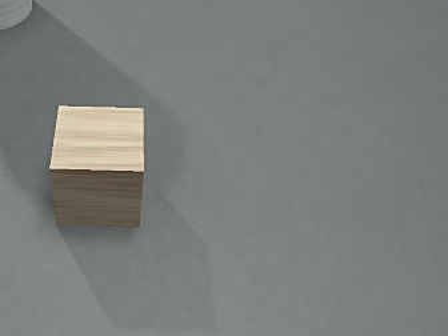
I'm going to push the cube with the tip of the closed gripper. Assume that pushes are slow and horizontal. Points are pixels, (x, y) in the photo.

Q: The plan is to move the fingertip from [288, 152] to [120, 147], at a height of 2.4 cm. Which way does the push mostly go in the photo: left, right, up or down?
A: left

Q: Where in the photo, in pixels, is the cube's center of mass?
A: [99, 166]

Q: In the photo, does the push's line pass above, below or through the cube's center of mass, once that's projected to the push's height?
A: Through it

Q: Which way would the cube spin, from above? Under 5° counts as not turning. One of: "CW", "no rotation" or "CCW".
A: no rotation
